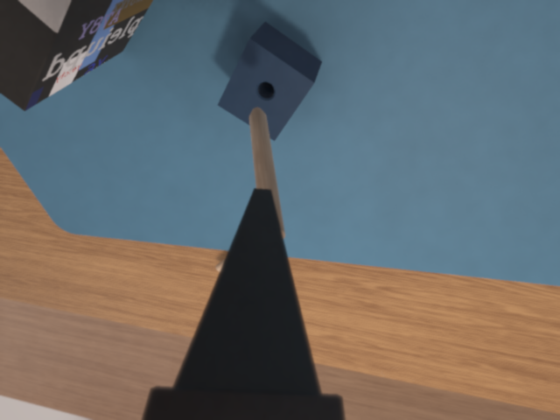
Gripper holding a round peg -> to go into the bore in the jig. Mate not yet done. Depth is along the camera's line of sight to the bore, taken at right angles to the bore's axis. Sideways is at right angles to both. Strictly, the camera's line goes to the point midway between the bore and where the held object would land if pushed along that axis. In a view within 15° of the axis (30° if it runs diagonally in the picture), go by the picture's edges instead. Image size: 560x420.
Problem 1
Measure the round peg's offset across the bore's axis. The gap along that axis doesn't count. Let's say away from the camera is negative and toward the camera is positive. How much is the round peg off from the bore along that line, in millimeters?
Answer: +2 mm
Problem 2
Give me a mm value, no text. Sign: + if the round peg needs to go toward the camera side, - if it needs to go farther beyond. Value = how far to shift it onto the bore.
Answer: -2
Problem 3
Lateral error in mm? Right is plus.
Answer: 1 mm
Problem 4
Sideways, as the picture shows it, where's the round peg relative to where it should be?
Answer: Too far right
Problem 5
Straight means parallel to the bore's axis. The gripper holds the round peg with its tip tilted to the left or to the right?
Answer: The tip is tilted to the left.
